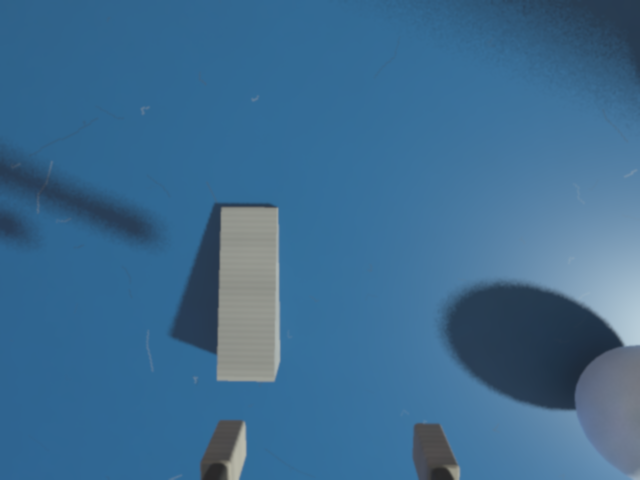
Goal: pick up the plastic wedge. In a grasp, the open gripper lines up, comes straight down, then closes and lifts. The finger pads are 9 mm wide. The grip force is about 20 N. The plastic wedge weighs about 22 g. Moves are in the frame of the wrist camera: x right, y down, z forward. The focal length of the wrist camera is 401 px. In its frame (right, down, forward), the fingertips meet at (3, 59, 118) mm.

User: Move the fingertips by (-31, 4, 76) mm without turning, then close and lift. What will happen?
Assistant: It's held firmly, and lifts cleanly.
